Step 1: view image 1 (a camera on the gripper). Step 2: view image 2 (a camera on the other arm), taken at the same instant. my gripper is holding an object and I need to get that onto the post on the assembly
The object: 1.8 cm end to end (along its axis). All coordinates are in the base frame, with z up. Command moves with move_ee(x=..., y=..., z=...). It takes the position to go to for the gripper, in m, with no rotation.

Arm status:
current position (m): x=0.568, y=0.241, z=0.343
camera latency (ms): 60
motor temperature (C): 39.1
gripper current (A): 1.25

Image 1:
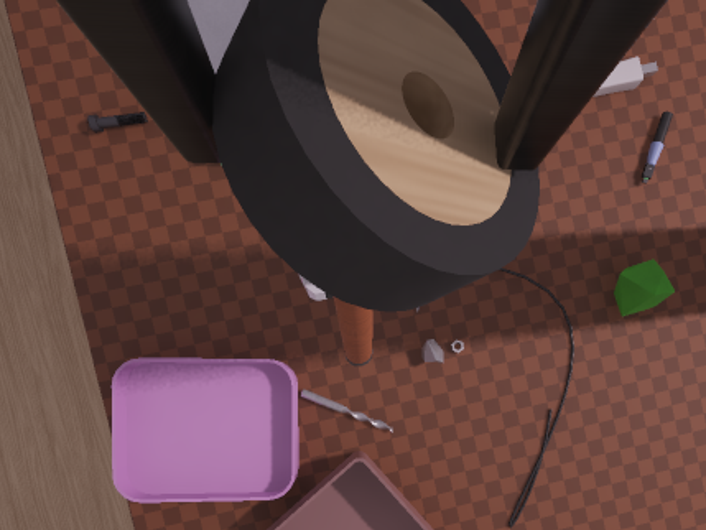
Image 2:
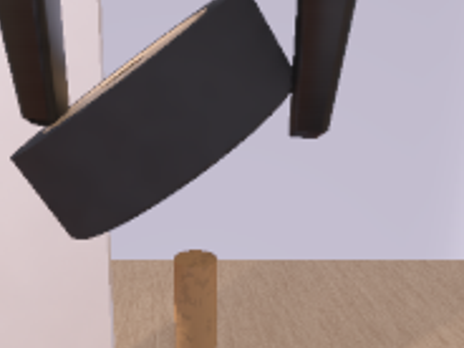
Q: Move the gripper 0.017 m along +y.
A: move_ee(x=0.568, y=0.258, z=0.343)
